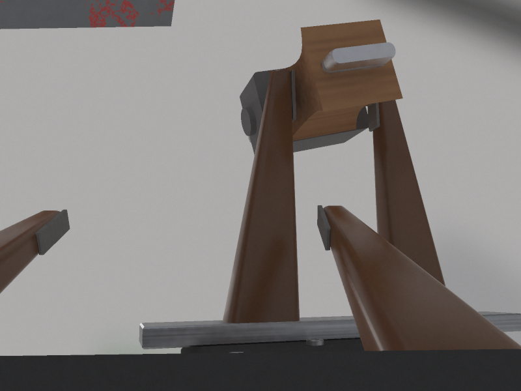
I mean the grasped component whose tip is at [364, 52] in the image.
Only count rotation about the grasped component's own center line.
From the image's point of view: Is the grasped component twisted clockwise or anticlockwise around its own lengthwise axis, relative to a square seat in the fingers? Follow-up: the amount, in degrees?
14 degrees anticlockwise
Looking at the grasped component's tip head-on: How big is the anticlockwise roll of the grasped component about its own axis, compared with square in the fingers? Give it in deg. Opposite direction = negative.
14
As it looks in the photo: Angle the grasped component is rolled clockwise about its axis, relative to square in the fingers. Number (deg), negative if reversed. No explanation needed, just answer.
-14
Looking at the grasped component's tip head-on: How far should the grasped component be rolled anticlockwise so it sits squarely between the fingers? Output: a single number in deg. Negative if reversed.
-14
